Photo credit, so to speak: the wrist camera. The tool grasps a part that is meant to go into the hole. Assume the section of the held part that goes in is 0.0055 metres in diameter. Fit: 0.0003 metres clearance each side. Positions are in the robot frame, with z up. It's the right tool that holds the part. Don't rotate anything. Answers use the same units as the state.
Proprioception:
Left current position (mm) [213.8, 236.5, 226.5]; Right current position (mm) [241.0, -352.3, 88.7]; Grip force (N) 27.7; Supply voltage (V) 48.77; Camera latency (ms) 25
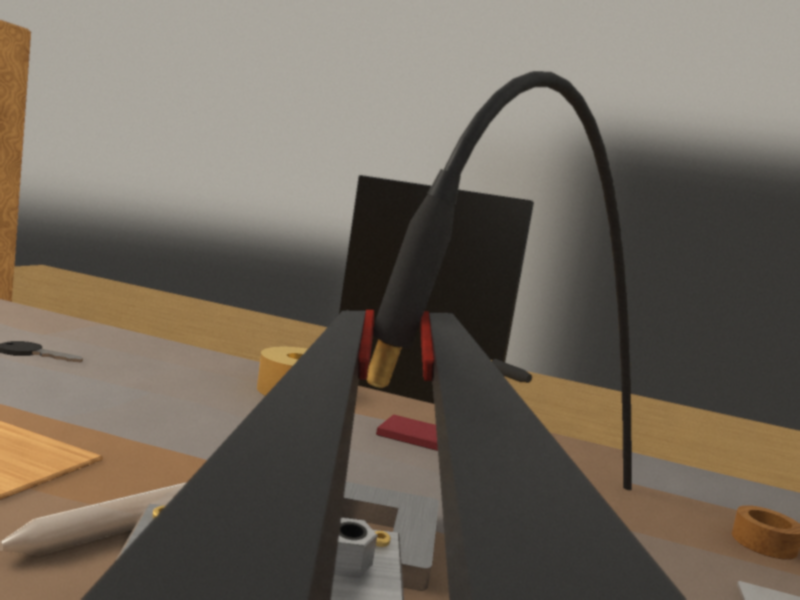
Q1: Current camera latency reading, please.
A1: 25 ms

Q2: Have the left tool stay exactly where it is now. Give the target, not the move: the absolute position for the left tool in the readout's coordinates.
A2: [213.8, 236.5, 226.5]
